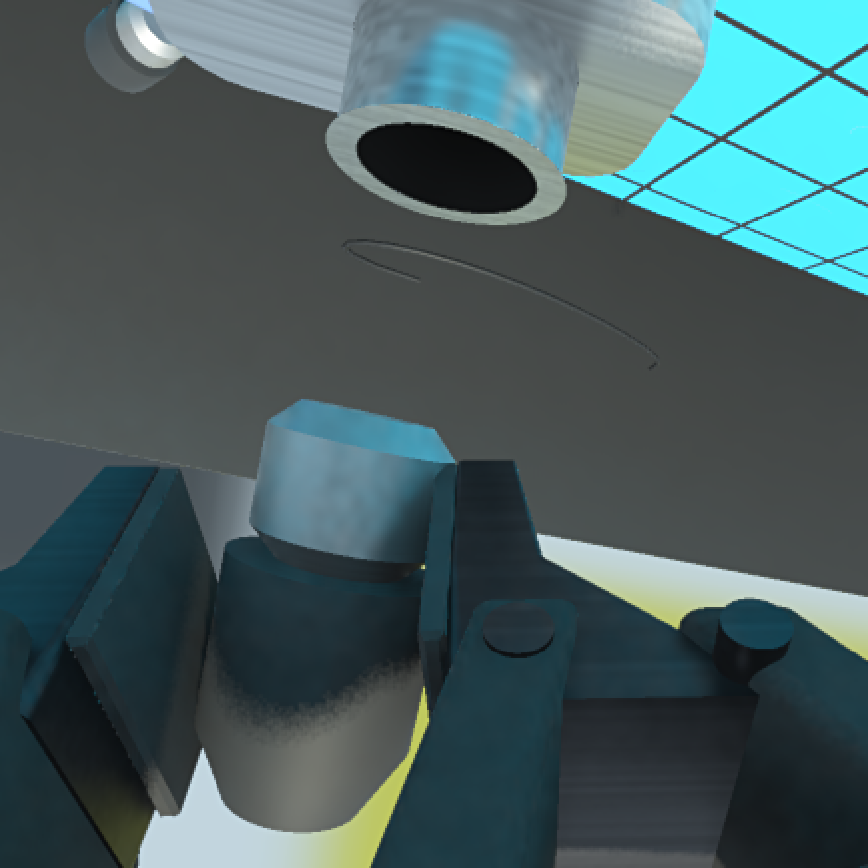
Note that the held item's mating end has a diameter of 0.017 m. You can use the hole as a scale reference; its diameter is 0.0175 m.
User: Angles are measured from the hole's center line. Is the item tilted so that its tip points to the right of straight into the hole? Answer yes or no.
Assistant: yes

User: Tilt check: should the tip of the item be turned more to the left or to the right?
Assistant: left

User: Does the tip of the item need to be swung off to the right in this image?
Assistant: No.

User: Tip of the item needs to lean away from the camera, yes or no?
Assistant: Yes

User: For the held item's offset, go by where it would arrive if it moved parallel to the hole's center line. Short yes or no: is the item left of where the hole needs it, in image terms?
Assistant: Yes

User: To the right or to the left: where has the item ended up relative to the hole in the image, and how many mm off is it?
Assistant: To the left, 3.1 mm

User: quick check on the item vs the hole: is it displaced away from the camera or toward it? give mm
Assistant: toward the camera, 4.3 mm

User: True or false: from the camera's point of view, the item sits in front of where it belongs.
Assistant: True

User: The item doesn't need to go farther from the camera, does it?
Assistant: Yes, it does.
